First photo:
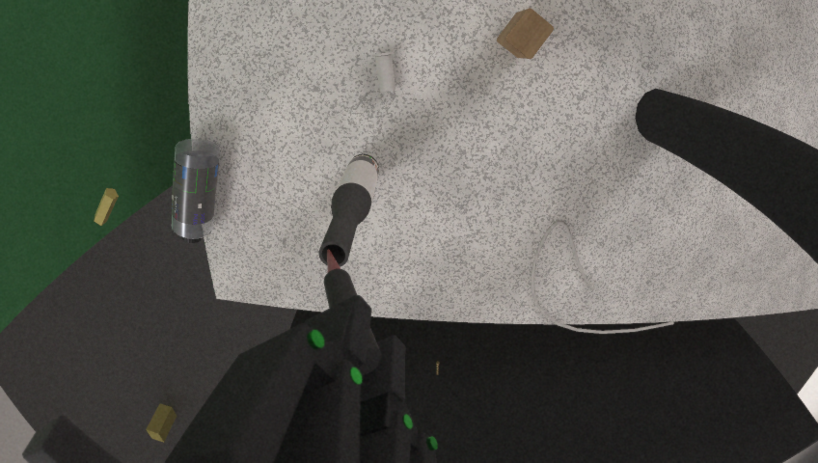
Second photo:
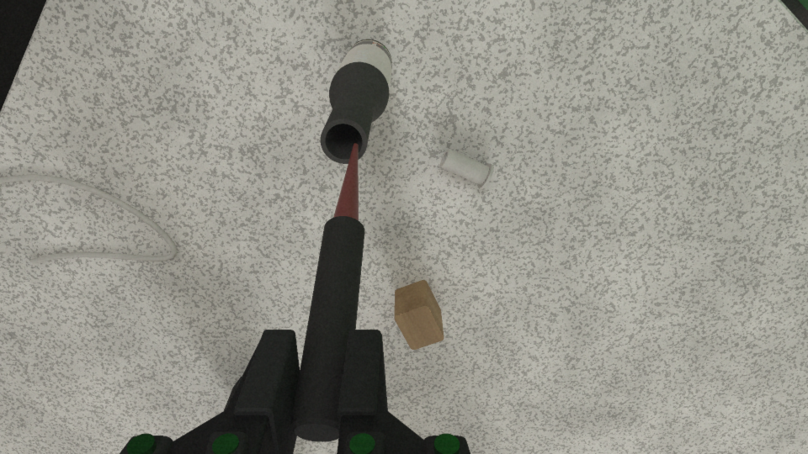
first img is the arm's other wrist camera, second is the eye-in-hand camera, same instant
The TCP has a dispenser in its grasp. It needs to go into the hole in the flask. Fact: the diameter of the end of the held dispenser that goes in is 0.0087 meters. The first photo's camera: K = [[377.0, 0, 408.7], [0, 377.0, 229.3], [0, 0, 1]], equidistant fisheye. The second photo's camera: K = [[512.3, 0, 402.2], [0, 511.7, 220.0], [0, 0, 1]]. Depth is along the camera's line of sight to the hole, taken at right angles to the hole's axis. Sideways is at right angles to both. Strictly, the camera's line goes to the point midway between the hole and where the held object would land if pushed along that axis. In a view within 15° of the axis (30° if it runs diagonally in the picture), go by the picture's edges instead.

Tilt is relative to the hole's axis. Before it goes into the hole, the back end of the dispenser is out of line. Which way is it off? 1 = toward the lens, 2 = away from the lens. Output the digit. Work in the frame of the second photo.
2
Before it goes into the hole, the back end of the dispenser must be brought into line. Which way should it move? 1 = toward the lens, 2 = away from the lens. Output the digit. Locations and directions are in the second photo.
1
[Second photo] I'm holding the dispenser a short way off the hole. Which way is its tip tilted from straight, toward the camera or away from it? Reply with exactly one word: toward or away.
toward
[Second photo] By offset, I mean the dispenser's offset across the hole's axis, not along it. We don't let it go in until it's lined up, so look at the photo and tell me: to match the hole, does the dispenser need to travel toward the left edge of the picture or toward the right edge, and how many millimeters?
Toward the left edge, 4.6 mm
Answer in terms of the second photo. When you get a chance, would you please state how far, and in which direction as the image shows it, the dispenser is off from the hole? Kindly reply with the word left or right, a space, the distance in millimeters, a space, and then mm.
right 4.6 mm
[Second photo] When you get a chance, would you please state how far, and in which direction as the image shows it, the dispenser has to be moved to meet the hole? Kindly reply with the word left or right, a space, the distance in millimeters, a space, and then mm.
left 4.6 mm
